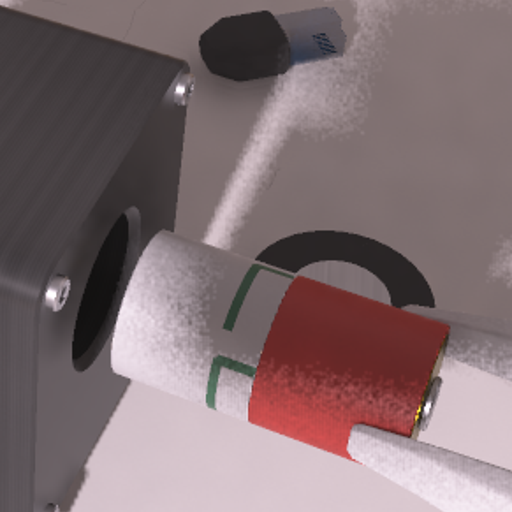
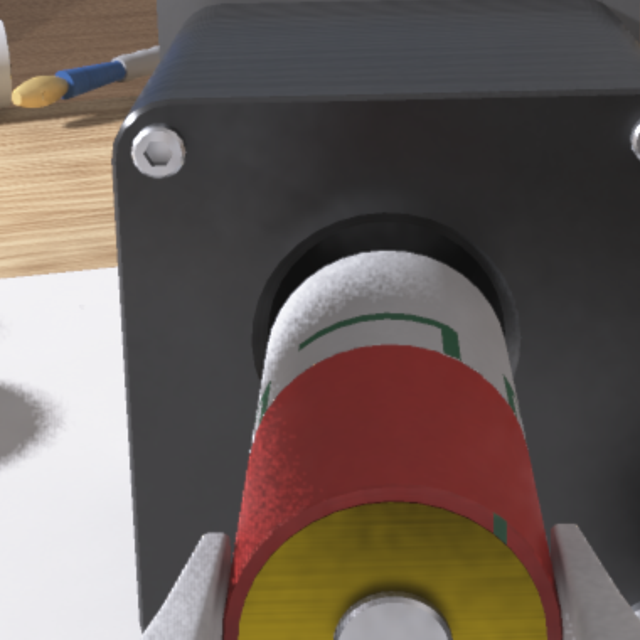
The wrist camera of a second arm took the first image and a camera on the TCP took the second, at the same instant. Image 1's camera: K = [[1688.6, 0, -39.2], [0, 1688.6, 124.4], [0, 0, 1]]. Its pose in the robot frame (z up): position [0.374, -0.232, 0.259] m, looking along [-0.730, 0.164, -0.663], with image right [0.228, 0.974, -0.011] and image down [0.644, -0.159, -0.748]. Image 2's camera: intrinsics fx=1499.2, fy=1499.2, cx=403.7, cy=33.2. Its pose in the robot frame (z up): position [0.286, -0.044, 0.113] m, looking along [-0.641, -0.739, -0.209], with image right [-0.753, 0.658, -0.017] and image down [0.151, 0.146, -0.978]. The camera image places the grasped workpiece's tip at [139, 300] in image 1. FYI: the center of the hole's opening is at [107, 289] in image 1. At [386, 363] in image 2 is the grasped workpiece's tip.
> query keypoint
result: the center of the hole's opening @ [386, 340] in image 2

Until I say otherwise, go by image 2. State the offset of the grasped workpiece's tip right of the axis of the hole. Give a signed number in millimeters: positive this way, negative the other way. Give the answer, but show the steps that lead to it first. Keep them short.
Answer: Tip at [386, 363], hole at [386, 340]
Gap along the axis ≈ 5.9 mm
Pushed straight in, it lands at [386, 340]
Its miss has a component of 0.0 px left
Scale that way ≈ 8.92 px/mm
Offset = 0.0 / 8.92 = 0.0 mm
Final answer: 0.0
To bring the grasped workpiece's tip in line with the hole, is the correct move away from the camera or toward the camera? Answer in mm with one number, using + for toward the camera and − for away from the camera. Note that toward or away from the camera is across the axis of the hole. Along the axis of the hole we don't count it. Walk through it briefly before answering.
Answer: Image 2: tip at [386, 363], hole at [386, 340]
Image 1: tip at [139, 300], hole at [107, 289]
Let g be the gap along the axis, d the offset away from image 2's camera, and s the offset to the right in image 2
s ≈ 0.0 mm
In image 2 it looks 2.4 mm out along the axis: 0.4 g + 0.92 d = 2.4
In image 1 it looks 5.8 mm out along the axis: 0.97 g + 0.18 d + 0.16 s = 5.8
Solving: g = 6.0 mm, d = 0.0 mm
Final answer: 0.0
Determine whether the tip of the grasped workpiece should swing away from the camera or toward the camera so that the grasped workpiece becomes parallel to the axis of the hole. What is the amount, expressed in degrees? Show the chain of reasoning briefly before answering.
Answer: If it were straight, the grasped workpiece would be seen about 24° from end-on
It's seen about 24° from end-on
Its tail end leans 24 - 24 = 0°
Final answer: 0°
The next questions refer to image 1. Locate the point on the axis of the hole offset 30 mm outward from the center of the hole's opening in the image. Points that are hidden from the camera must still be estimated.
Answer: [273, 348]
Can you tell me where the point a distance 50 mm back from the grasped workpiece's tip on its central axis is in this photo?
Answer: [426, 402]
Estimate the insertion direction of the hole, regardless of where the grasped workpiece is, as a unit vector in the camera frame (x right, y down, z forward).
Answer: [-0.89, -0.29, 0.34]
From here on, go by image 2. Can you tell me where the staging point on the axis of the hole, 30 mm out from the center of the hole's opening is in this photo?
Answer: [389, 473]
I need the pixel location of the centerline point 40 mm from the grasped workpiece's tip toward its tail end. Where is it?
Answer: [391, 569]
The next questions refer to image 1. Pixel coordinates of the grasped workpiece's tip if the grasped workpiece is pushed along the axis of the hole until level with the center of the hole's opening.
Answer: [107, 289]
